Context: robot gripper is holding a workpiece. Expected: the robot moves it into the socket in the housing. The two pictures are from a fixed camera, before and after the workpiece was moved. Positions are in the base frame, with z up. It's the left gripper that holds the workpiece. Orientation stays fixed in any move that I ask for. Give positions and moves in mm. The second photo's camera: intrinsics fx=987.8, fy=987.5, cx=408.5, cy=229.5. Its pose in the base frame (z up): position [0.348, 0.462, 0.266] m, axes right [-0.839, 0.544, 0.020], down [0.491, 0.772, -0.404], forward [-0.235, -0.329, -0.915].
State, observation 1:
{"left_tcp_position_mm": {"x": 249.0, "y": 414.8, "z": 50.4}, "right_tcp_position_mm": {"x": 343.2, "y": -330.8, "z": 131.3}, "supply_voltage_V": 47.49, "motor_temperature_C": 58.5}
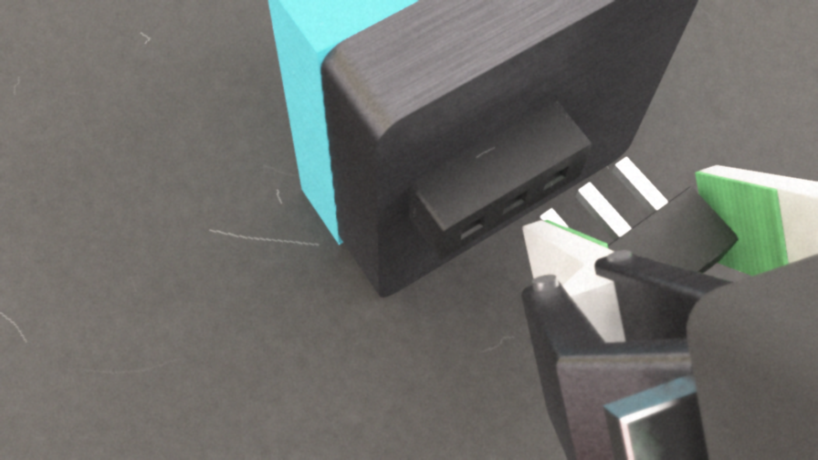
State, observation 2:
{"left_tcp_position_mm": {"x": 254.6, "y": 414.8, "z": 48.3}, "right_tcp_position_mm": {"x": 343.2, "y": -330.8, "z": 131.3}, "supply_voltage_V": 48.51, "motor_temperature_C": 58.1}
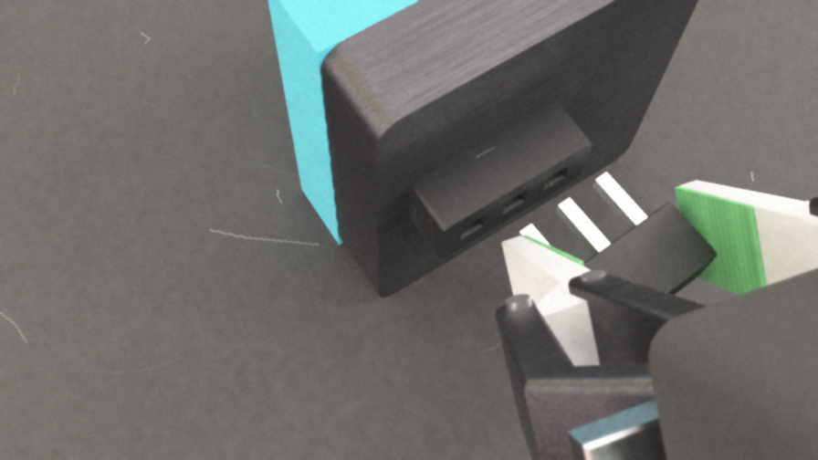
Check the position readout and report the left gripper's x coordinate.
254.6

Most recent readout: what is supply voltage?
48.51 V

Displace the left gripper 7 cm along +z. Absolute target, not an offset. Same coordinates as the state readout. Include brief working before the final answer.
Now at {"x": 254.6, "y": 414.8, "z": 48.3}
Move by {"x": 0.0, "y": 0.0, "z": 70.0}
x: 254.6 + 0.0 = 254.6
y: 414.8 + 0.0 = 414.8
z: 48.3 + 70.0 = 118.3
Answer: {"x": 254.6, "y": 414.8, "z": 118.3}
